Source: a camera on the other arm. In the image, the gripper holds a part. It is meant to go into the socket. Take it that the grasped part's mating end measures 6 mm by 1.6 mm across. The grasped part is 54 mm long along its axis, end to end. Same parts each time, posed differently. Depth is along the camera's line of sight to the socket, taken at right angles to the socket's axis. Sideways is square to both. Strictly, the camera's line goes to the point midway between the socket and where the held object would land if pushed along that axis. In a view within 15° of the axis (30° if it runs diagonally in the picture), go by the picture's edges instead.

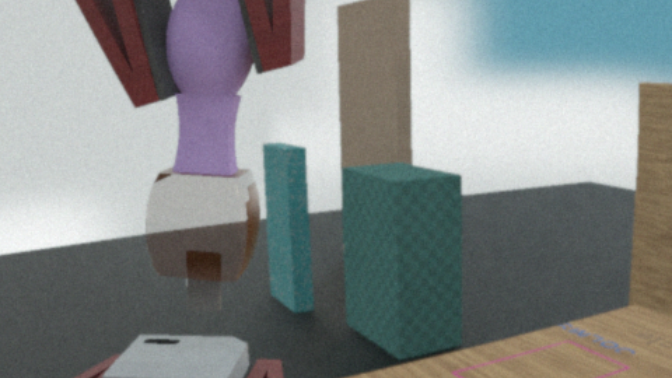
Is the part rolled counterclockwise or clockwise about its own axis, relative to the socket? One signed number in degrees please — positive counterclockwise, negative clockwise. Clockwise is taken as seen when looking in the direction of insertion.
0
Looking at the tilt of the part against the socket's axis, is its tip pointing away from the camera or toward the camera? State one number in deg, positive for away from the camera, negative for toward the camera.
2
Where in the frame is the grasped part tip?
[203, 309]

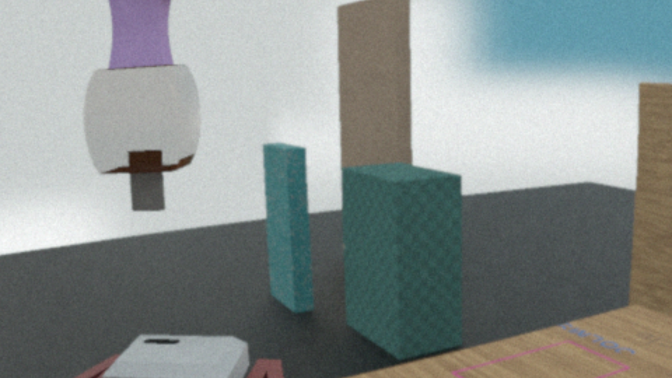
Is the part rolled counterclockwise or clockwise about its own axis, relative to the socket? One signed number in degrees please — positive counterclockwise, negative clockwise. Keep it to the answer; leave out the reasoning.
0
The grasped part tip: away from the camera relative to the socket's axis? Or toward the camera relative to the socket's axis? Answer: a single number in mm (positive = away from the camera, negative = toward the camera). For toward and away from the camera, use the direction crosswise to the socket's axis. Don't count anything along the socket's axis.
0.0
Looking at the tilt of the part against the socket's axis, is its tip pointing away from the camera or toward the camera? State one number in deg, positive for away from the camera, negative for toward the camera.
0
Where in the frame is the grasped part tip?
[148, 210]
